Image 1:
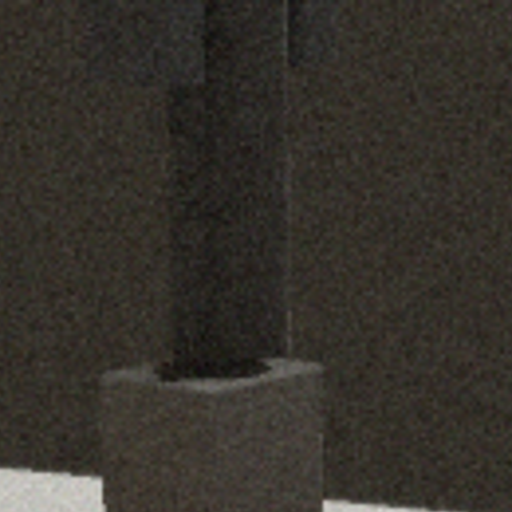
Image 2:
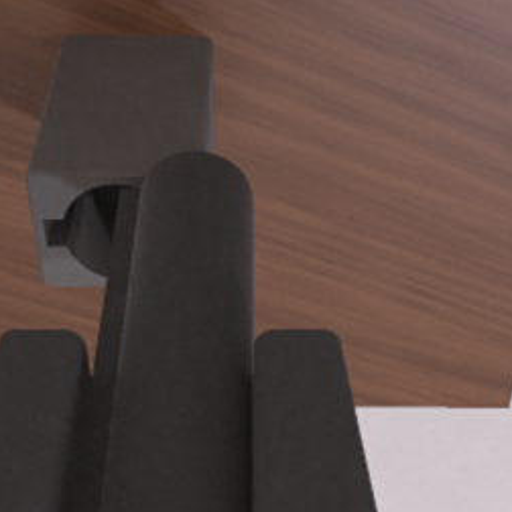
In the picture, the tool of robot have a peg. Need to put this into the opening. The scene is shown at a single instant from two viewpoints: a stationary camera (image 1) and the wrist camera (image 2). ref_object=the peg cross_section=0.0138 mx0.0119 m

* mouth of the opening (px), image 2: (119, 234)
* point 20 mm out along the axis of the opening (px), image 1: (207, 173)

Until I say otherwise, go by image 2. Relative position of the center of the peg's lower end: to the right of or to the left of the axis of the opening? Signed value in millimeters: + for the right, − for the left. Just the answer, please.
8

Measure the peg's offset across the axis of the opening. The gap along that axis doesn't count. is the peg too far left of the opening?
no
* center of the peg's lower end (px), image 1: (233, 351)
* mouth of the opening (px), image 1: (211, 369)
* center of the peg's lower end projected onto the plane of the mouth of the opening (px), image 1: (233, 352)

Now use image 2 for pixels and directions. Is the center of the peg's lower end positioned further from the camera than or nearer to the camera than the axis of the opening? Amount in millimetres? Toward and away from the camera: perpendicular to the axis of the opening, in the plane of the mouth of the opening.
nearer, 5 mm
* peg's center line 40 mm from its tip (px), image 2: (178, 487)
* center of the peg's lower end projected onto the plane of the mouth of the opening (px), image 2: (196, 200)
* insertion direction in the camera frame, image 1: [0.01, 0.96, 0.29]
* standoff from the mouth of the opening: 0 mm
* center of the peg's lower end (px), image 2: (196, 201)

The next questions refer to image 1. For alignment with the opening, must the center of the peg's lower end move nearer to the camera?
yes
